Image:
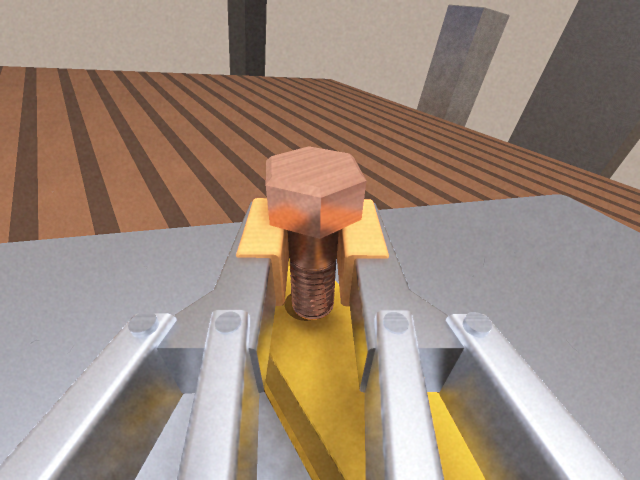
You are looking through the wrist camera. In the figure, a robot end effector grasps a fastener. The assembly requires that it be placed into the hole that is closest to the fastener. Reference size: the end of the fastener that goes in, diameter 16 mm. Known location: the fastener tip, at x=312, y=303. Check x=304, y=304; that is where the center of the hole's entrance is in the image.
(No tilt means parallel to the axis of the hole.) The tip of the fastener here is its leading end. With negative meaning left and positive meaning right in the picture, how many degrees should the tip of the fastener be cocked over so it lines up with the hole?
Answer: -6°

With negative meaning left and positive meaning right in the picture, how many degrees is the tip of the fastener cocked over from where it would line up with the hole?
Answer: 6°

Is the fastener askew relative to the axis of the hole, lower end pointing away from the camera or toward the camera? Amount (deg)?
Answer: away, 3 degrees

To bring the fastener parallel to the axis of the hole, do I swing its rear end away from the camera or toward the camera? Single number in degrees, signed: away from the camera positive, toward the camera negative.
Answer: 3

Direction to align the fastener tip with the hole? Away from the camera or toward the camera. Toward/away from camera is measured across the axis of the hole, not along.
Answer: away

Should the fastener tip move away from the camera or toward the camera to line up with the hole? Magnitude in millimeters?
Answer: away, 10.6 mm

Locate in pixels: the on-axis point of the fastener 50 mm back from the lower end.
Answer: x=313, y=183

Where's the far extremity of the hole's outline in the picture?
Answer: x=307, y=290

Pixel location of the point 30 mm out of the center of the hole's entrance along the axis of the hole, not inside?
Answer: x=312, y=250

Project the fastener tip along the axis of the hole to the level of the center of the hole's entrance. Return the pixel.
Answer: x=308, y=325
